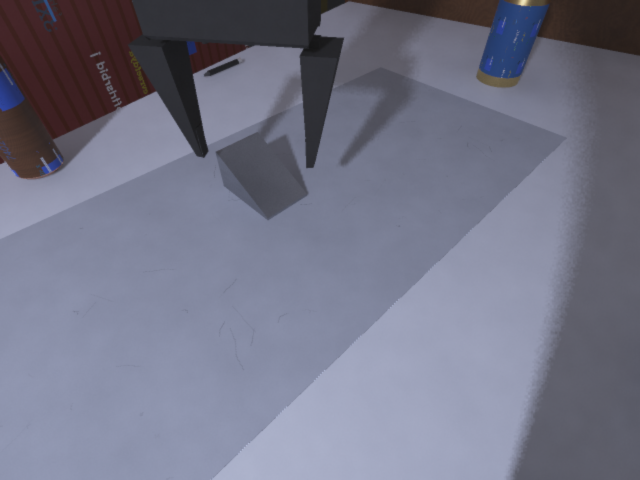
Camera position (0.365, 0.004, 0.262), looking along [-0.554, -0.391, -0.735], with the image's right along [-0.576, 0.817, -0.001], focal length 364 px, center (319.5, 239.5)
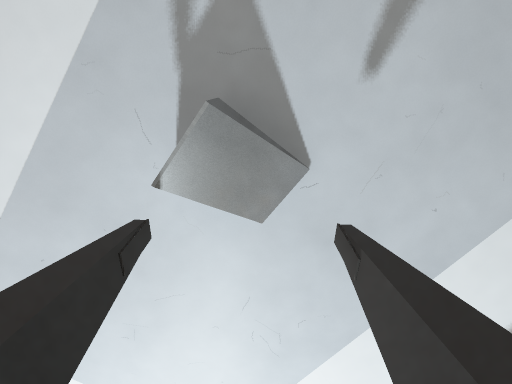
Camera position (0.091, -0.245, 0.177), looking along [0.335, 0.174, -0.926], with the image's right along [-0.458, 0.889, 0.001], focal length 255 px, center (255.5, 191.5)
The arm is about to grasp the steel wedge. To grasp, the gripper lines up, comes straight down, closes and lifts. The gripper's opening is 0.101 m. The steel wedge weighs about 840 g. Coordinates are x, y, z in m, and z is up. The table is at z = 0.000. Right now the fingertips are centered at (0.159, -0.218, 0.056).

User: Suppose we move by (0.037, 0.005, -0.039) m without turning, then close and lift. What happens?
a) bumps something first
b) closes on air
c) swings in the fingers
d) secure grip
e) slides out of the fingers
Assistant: b

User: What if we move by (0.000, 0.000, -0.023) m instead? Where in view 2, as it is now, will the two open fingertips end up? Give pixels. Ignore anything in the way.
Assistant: (164, 210) and (324, 213)

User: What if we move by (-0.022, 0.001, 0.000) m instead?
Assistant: (165, 196) and (360, 200)

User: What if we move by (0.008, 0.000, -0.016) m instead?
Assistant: (156, 225) and (320, 229)

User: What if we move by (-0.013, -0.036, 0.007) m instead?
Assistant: (82, 185) and (293, 190)

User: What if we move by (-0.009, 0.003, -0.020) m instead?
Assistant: (172, 202) and (338, 205)

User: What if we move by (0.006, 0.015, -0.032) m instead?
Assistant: (187, 219) and (335, 223)

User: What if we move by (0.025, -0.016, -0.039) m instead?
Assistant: (139, 218) and (281, 222)
